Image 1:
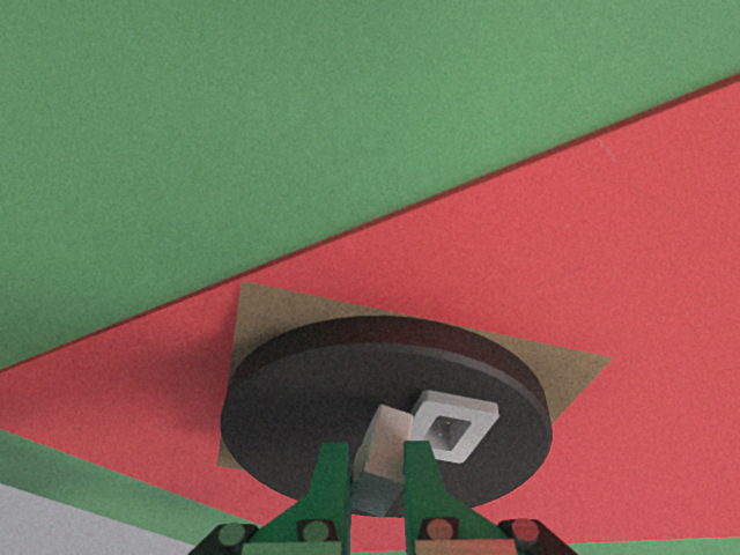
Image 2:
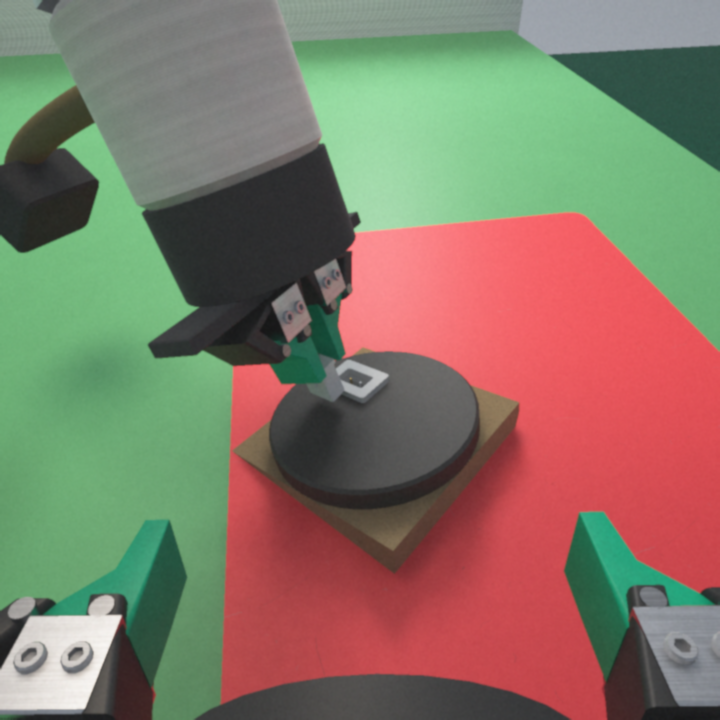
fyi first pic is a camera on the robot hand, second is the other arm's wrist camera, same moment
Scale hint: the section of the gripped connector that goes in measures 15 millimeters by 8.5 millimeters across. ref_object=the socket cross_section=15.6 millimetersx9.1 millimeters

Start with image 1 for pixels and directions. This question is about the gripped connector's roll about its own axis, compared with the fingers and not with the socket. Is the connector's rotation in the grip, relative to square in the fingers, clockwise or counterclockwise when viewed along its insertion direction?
Clockwise
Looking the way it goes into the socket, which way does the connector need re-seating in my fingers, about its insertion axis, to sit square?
Counterclockwise
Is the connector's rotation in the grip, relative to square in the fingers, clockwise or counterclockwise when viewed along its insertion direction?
Clockwise
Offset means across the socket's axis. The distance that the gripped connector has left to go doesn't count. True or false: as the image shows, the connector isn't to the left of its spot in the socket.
False
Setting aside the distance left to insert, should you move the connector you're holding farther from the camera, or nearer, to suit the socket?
Farther
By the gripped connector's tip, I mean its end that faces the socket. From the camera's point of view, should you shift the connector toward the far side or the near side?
The far side
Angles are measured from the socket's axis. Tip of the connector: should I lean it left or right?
Left.
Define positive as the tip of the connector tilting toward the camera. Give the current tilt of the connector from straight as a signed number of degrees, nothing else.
-5
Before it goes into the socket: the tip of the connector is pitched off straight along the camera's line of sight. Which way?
Away from the lens
